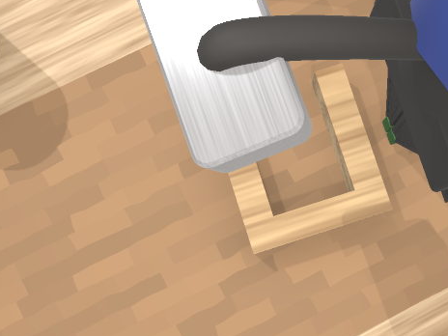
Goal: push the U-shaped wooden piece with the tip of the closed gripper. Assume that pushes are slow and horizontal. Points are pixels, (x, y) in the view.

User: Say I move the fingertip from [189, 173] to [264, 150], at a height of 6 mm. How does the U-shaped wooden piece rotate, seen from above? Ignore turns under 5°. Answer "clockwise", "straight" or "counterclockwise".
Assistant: clockwise
